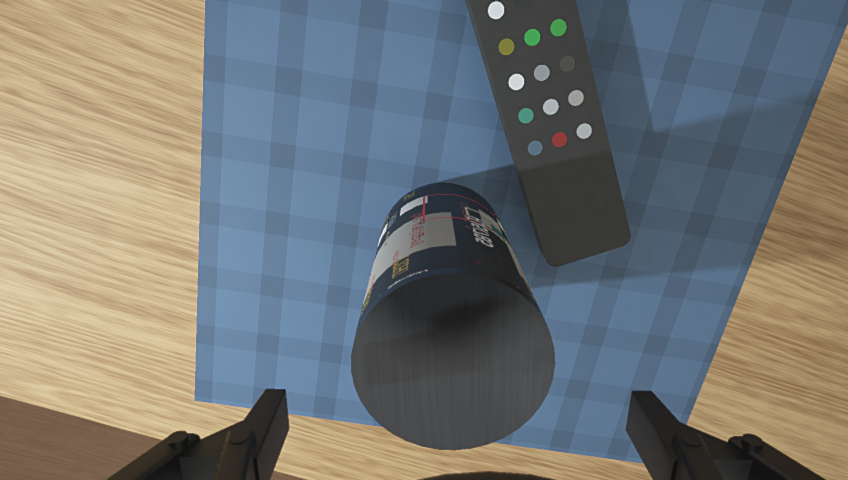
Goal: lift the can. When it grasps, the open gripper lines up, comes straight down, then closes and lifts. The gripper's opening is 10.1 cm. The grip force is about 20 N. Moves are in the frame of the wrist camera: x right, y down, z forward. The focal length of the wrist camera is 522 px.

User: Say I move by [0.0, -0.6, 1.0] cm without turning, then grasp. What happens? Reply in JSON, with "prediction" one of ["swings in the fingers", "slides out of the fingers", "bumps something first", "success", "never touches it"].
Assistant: {"prediction": "never touches it"}
